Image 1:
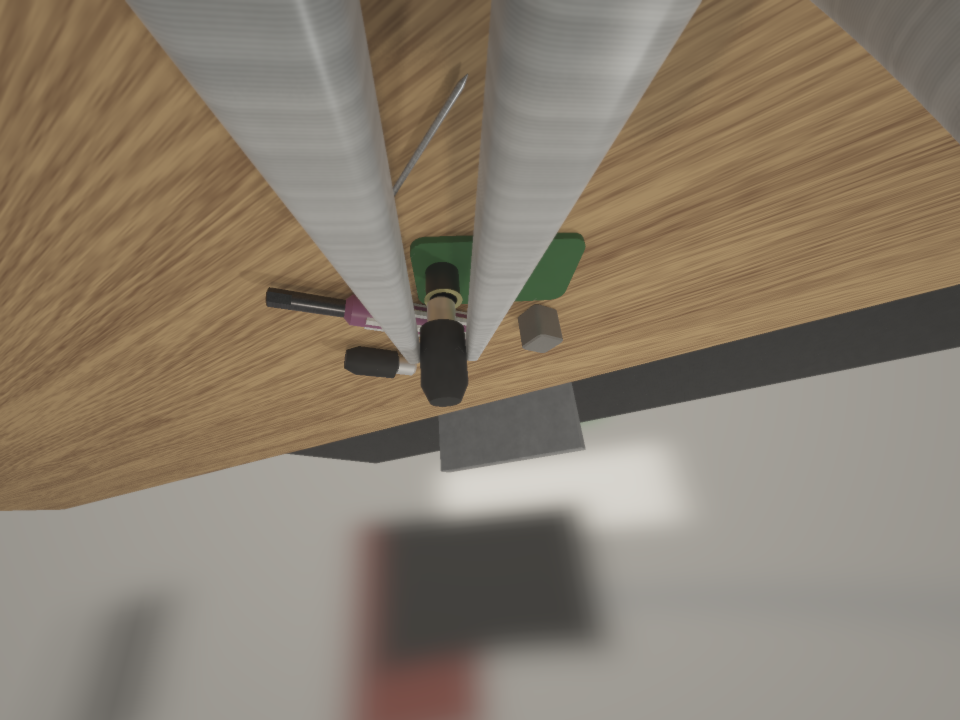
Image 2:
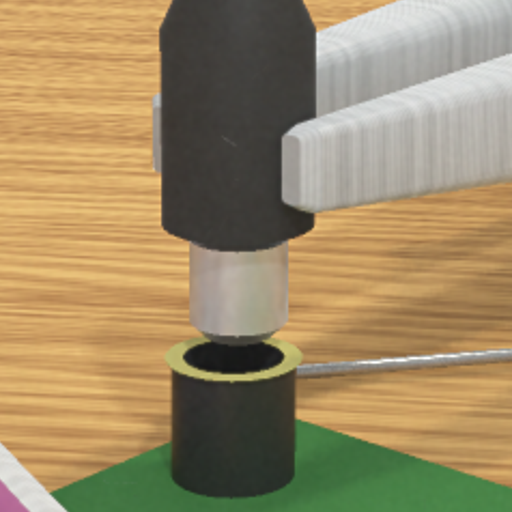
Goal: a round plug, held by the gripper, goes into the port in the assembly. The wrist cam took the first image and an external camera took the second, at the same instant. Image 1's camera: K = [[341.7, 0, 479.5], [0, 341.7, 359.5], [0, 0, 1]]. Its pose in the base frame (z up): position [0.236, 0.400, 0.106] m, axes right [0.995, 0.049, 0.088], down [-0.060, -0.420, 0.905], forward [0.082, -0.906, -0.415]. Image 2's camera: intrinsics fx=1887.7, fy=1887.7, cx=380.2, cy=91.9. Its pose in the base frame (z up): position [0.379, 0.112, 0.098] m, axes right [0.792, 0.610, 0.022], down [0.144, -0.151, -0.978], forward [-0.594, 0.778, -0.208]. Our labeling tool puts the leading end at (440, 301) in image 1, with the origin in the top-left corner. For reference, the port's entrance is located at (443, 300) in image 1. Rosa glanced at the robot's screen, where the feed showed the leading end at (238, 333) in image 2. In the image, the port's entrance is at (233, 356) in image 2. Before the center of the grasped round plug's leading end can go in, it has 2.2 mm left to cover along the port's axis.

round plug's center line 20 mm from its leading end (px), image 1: (442, 343)
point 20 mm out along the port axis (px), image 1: (445, 340)
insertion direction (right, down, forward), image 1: [-0.09, -0.91, 0.42]
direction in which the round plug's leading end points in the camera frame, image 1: [-0.09, -0.91, 0.40]
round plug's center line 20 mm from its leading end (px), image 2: (238, 174)
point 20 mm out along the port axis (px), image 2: (234, 197)
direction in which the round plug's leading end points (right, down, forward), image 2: [-0.01, 0.98, 0.22]
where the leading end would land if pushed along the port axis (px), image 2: (238, 350)
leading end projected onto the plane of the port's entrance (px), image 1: (440, 297)
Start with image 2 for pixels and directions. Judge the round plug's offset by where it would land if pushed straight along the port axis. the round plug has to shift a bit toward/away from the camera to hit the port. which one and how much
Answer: toward, 2.3 mm
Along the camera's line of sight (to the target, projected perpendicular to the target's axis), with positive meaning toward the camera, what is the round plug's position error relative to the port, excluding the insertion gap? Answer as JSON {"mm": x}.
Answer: {"mm": -2.3}
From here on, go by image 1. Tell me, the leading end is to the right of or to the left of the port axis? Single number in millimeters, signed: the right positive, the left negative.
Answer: -1.2
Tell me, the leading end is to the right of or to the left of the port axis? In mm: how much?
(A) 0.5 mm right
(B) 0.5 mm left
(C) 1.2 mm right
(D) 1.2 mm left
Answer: D
